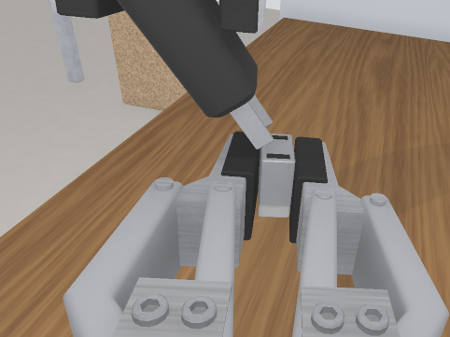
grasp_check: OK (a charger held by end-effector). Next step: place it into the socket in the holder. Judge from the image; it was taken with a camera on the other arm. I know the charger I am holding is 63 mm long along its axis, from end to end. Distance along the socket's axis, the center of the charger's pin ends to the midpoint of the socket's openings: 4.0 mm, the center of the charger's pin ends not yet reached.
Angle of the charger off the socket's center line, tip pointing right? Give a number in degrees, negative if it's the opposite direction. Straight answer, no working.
35
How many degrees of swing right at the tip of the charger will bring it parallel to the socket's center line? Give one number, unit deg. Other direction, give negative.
-35
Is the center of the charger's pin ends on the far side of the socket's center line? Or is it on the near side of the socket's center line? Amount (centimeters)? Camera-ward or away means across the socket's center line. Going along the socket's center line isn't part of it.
Near side, 0.03 cm
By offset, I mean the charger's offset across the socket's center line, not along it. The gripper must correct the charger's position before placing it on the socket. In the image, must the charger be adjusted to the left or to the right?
To the right
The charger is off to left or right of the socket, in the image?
Left
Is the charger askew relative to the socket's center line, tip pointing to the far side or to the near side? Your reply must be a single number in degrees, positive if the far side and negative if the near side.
1
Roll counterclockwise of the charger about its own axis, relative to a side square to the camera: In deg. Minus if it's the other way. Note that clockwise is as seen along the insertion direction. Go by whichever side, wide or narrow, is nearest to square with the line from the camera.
-15
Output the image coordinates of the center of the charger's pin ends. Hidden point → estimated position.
(265, 135)
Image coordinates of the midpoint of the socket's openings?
(277, 146)
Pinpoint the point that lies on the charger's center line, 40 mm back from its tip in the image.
(189, 25)
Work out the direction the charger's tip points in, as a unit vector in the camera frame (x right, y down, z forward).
[0.47, 0.71, 0.52]
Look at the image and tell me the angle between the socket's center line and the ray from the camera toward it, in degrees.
60°
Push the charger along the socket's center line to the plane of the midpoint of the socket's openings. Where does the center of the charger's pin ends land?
(264, 145)
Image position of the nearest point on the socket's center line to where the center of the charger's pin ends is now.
(278, 136)
